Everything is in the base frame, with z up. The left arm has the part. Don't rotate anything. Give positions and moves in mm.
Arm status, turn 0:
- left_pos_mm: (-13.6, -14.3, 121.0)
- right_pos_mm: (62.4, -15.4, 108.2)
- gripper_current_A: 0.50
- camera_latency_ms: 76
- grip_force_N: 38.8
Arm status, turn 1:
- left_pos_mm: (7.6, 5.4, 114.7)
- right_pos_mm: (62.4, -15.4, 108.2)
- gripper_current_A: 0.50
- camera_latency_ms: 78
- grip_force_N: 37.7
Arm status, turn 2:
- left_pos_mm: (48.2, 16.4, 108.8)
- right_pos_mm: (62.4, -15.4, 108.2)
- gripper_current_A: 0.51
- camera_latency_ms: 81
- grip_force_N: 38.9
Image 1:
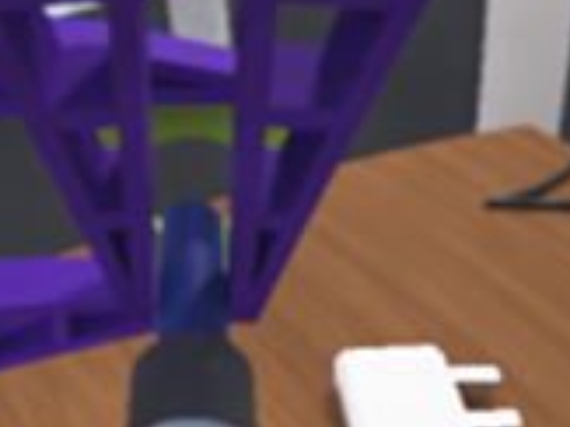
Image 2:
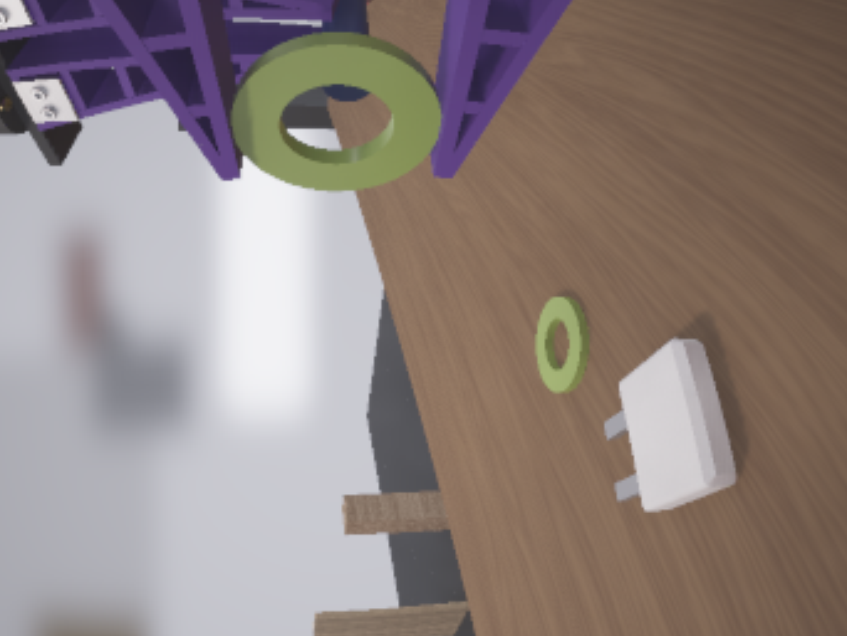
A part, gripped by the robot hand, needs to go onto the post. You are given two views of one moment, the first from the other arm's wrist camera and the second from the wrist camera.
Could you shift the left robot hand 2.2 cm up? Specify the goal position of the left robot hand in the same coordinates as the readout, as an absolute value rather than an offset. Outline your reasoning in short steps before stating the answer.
Now at (48.2, 16.4, 108.8)
Move by (0.0, 0.0, 22.0)
x: 48.2 + 0.0 = 48.2
y: 16.4 + 0.0 = 16.4
z: 108.8 + 22.0 = 130.8
=> (48.2, 16.4, 130.8)
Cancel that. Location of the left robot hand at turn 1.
(7.6, 5.4, 114.7)
